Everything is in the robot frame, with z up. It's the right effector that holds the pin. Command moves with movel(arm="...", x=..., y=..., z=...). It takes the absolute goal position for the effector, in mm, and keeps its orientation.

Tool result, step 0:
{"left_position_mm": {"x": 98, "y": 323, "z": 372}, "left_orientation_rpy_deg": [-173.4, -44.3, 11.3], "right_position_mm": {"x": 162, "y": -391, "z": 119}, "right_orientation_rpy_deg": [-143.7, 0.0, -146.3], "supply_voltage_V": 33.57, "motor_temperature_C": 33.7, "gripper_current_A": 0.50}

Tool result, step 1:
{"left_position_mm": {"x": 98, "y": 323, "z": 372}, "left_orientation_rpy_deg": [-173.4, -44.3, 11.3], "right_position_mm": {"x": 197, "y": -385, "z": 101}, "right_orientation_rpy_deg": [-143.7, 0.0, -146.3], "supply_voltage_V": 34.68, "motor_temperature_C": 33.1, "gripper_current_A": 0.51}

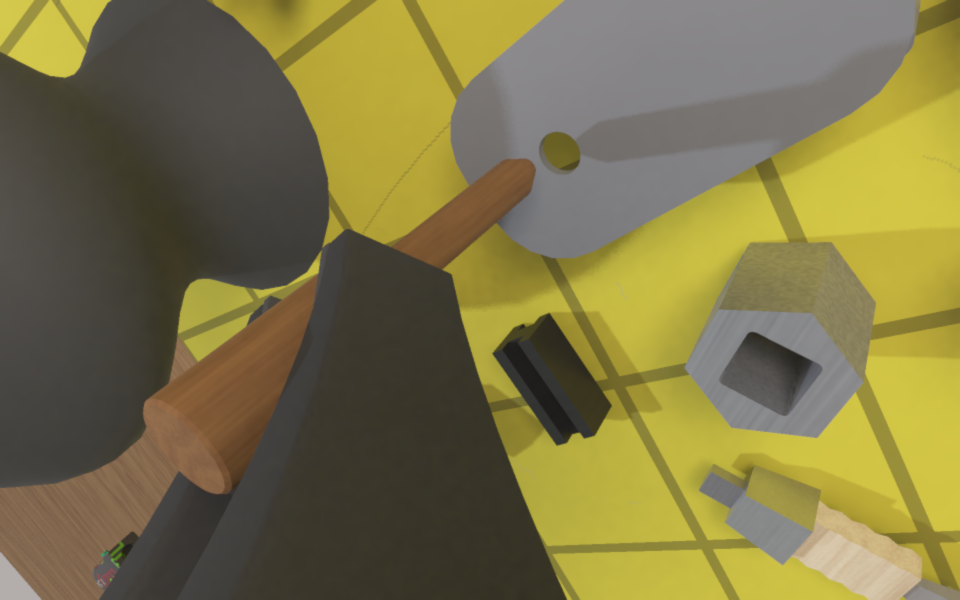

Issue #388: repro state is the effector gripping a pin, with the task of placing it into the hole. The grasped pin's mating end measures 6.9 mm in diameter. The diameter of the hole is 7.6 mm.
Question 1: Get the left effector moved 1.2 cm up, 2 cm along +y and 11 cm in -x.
movel(arm="left", x=-12, y=343, z=384)
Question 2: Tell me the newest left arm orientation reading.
[-173.4, -44.3, 11.3]
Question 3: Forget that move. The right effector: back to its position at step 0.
movel(arm="right", x=162, y=-391, z=119)
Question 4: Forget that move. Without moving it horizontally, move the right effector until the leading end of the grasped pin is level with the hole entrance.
movel(arm="right", x=197, y=-385, z=94)
